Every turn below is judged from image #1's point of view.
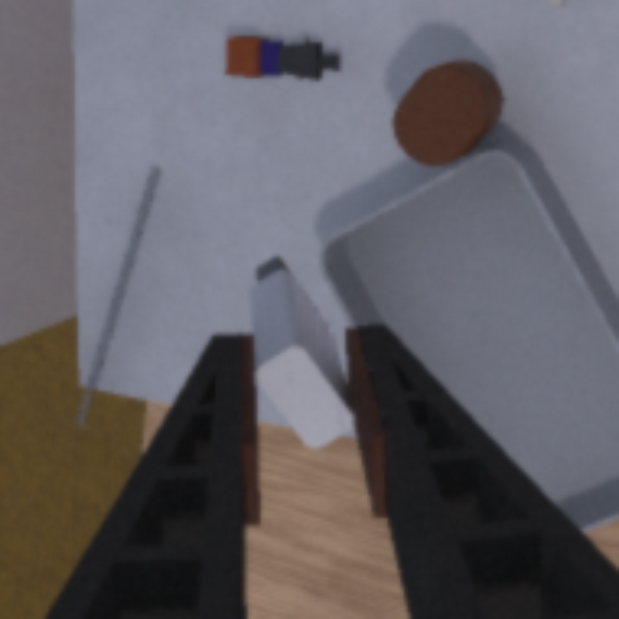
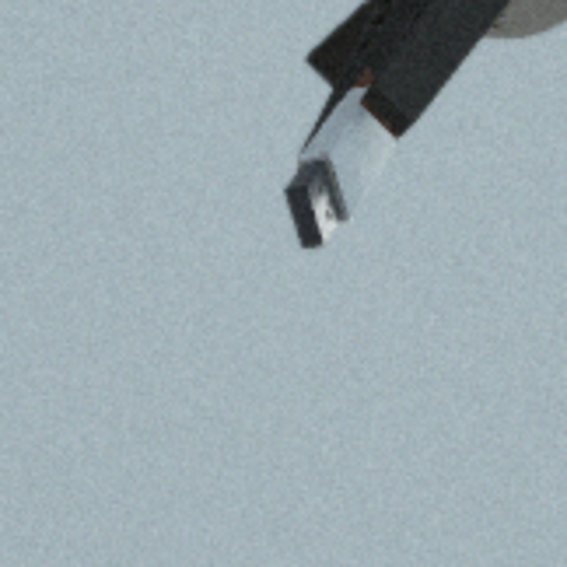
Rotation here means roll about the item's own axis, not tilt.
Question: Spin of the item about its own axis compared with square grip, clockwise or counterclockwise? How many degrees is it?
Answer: 30.4 degrees counterclockwise
